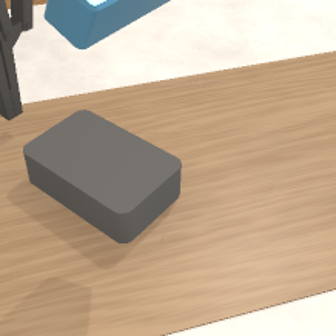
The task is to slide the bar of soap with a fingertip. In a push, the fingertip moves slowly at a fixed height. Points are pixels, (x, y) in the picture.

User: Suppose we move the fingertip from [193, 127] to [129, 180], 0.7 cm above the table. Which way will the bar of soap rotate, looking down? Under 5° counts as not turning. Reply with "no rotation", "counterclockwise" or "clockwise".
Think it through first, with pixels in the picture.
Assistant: In the picture, it goes mostly left.
The center of mass is at [101, 171]. Projected to the push's height, it's at [102, 177].
The push's line passes below the center of mass.
Pushing left, below the center of mass, turns it clockwise.
Answer: clockwise
